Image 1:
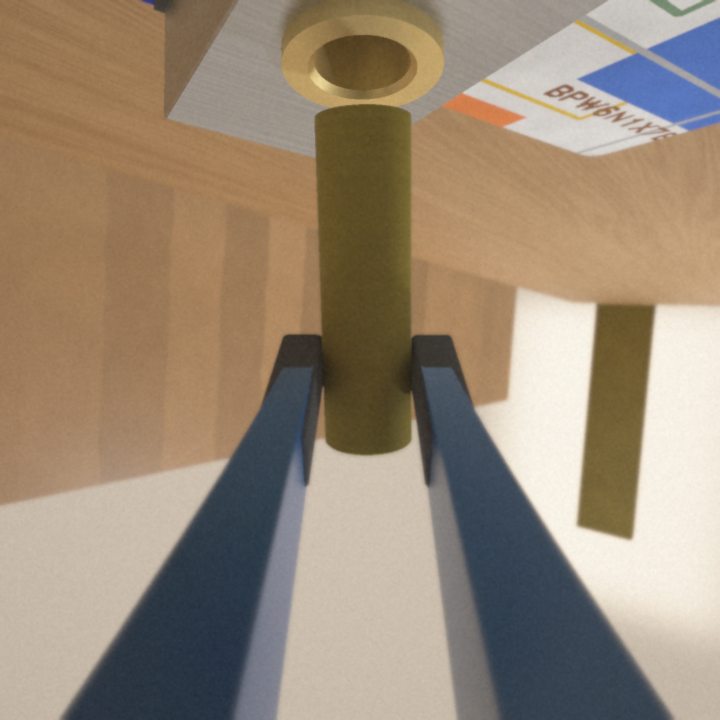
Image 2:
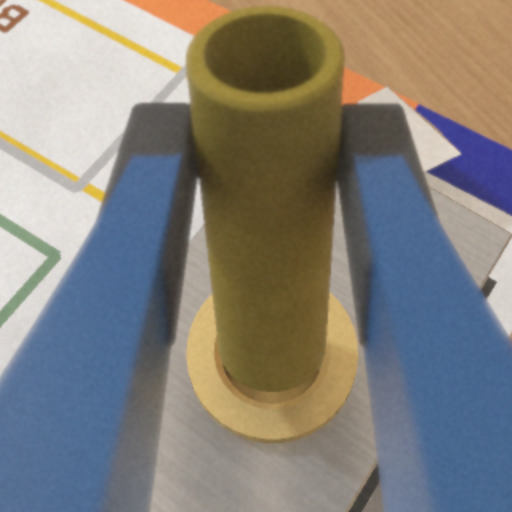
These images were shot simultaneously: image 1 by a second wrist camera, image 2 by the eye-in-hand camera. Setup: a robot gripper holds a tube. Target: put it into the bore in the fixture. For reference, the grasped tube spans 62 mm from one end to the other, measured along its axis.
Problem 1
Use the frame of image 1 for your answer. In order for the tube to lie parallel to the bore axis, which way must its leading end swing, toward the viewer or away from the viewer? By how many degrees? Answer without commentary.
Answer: Away, 13 deg
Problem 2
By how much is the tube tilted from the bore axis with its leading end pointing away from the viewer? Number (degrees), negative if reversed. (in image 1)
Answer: -13
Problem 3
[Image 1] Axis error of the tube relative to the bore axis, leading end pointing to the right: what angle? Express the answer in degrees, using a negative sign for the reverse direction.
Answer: -1
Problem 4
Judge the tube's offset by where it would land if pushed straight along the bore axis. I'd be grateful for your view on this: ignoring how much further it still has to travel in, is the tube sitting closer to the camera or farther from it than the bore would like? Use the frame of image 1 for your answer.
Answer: closer
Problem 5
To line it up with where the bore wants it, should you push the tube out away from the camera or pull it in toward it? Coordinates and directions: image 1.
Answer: Push out
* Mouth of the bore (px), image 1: (362, 70)
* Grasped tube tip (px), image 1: (362, 118)
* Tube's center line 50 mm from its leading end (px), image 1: (367, 384)
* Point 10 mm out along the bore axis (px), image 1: (362, 123)
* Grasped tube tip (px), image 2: (272, 342)
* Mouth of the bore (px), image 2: (272, 349)
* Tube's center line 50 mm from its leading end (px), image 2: (266, 126)
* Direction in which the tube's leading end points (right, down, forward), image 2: [0.03, 0.69, 0.72]
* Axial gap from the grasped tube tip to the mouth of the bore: 9.9 mm
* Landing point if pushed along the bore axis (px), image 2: (272, 359)
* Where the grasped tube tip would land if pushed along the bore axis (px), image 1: (362, 65)
